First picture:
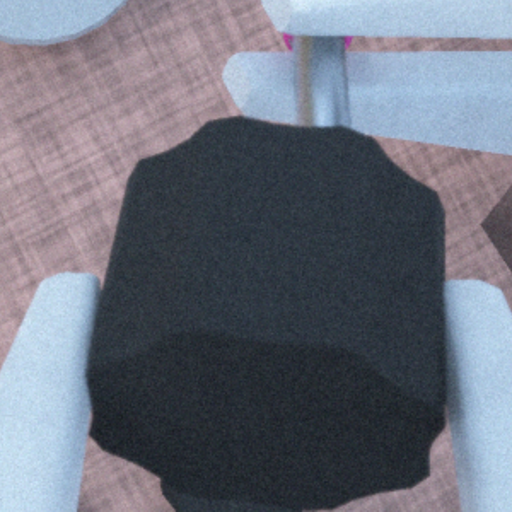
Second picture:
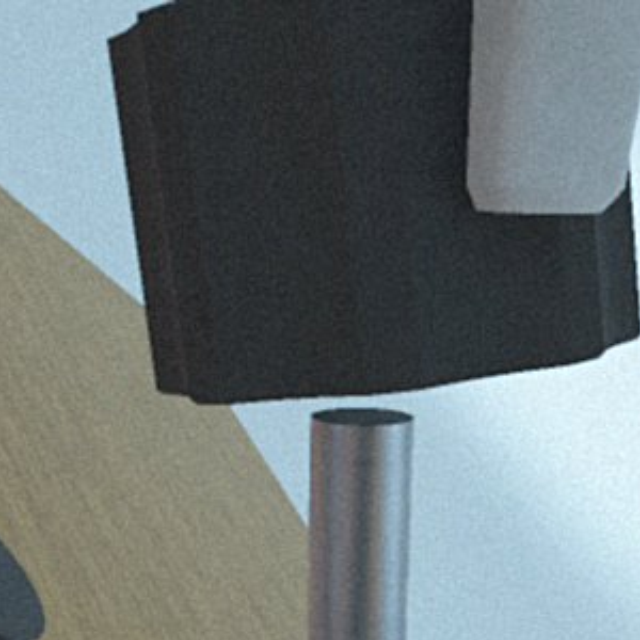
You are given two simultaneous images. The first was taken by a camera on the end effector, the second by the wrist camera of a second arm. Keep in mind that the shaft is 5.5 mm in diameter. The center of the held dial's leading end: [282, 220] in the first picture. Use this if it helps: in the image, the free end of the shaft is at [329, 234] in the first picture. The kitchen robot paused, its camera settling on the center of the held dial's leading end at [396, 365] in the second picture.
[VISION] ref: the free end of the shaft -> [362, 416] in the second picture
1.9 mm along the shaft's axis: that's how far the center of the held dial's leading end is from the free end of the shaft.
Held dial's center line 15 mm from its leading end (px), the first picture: [265, 379]
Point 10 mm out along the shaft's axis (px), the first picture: [334, 326]
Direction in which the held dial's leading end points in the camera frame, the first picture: [0.12, -0.73, 0.67]
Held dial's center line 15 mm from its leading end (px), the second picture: [366, 89]
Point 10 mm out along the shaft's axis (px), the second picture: [366, 223]
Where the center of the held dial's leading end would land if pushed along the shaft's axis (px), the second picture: [395, 399]
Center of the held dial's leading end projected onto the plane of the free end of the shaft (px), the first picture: [282, 204]
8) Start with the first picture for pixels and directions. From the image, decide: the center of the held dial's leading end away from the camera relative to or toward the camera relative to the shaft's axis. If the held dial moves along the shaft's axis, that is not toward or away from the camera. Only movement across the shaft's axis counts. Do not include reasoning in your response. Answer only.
Toward
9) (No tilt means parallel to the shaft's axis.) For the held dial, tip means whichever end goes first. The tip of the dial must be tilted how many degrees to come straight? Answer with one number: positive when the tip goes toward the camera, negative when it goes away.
-6°
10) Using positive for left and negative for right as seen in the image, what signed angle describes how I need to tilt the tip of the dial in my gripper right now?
6°
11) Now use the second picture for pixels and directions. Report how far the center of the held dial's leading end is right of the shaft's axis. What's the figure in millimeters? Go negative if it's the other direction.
2
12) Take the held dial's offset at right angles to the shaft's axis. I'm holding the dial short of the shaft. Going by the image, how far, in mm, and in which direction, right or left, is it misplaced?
2 mm, right
